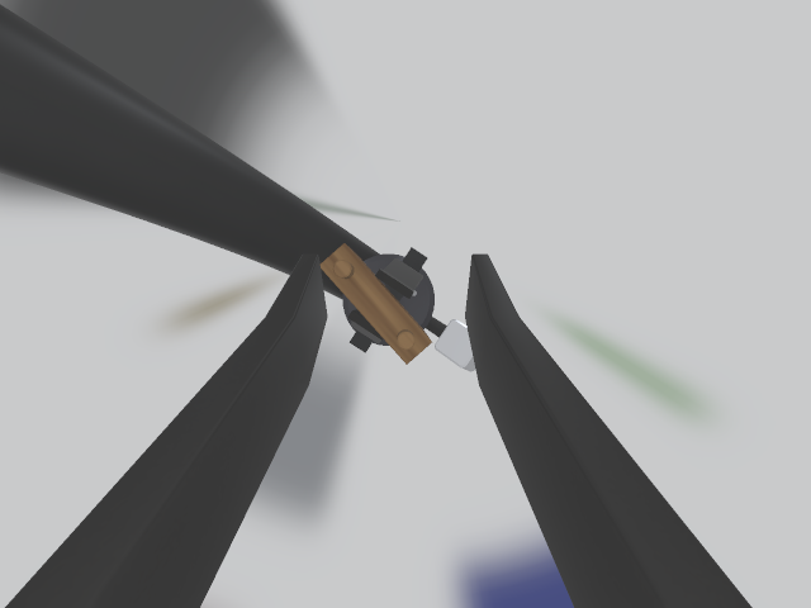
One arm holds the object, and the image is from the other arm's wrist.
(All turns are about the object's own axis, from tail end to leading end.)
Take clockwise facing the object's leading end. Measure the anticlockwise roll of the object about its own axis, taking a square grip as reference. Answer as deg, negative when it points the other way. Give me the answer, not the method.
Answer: -15
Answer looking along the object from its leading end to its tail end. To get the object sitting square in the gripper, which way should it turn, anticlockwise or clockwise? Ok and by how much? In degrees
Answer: anticlockwise, 15 degrees
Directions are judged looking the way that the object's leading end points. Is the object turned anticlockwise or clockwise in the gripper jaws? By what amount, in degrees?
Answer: anticlockwise, 15 degrees
